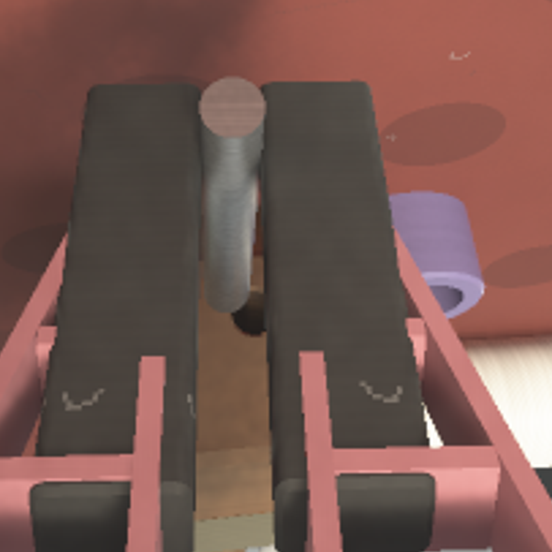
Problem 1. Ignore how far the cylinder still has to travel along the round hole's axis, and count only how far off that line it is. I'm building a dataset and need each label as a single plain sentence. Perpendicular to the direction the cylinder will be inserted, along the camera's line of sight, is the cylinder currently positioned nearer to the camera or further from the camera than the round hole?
It is positioned nearer to the camera.
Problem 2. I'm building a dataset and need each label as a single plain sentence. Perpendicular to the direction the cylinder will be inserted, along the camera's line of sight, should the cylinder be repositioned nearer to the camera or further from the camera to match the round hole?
It should be repositioned further from the camera.
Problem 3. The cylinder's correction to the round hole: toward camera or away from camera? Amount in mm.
Away from camera, 8.1 mm.
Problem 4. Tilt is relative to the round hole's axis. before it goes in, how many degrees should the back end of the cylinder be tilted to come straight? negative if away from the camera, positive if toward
-7°
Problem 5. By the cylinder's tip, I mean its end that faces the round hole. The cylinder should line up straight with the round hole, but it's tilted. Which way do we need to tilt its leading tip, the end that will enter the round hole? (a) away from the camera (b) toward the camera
b
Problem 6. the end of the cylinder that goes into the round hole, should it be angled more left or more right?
left
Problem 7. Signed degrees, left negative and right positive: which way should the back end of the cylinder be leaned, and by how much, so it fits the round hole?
+3°
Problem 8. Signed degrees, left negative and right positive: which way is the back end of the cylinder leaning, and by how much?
-3°
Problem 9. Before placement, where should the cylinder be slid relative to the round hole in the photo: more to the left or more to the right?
It should be slid more to the right.
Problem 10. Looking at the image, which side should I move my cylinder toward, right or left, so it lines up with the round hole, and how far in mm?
Right, 3.9 mm
